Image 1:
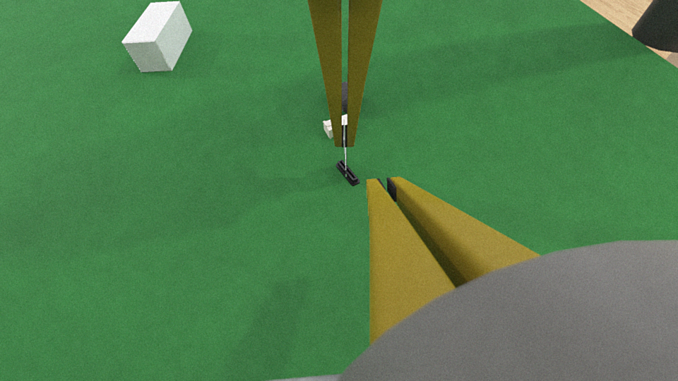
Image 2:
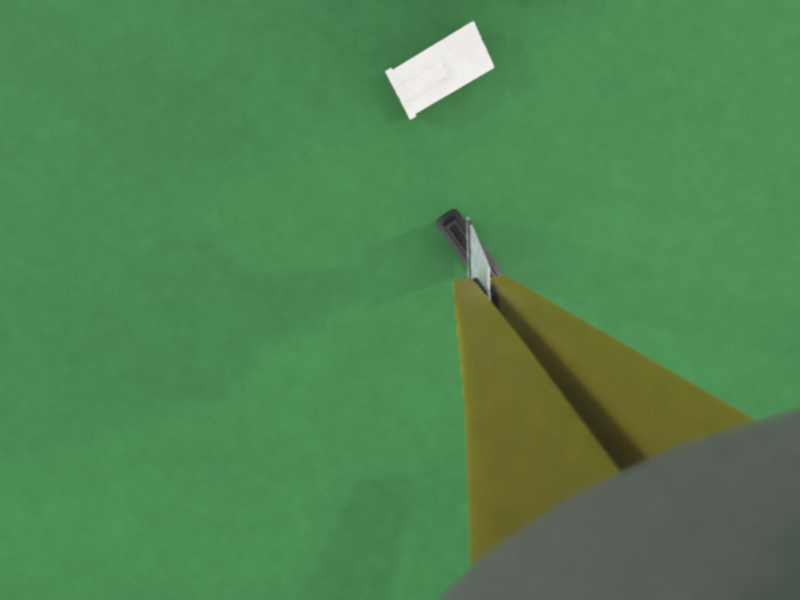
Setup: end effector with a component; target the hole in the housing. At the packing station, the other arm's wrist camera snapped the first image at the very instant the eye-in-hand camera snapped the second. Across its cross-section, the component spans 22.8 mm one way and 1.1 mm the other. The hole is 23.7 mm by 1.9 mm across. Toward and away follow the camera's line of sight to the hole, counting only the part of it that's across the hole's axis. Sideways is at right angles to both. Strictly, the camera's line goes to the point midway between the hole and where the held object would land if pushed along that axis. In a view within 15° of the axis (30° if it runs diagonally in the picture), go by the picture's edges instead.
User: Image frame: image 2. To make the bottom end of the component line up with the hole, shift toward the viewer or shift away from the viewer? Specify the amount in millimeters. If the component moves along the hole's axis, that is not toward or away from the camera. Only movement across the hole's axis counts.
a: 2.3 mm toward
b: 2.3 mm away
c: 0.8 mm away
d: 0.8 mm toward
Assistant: b

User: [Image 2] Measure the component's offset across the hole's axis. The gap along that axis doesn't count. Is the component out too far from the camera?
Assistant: No

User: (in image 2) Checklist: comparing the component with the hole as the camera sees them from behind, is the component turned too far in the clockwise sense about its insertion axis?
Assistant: Yes

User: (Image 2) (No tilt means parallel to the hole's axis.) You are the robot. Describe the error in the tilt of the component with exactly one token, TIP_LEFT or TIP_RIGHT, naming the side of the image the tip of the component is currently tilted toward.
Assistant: TIP_RIGHT

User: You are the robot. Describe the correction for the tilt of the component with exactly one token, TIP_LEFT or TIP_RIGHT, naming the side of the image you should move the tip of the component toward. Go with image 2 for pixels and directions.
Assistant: TIP_LEFT

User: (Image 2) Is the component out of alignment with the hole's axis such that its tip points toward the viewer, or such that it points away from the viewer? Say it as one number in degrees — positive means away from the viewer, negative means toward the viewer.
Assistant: -1

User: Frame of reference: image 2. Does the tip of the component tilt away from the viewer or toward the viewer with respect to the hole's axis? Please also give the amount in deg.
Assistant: 1° toward

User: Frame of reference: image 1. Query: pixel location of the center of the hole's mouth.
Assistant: x=347, y=169

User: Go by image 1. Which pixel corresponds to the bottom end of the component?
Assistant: x=346, y=166

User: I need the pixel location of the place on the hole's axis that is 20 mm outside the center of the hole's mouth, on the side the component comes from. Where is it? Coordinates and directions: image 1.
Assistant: x=347, y=154

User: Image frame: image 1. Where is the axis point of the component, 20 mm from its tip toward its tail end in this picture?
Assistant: x=345, y=152

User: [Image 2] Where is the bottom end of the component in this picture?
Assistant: x=468, y=248

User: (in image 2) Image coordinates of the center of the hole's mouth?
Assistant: x=471, y=252

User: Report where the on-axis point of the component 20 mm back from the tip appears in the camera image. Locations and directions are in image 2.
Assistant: x=475, y=269

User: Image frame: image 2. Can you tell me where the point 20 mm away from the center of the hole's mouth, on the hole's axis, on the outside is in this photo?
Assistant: x=479, y=271

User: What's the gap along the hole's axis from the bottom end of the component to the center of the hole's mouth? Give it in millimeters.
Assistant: 1.2 mm

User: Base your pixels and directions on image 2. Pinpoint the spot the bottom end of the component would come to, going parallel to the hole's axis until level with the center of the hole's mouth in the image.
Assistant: x=468, y=247

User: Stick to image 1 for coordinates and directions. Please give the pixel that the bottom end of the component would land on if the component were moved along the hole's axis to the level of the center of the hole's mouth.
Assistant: x=346, y=167
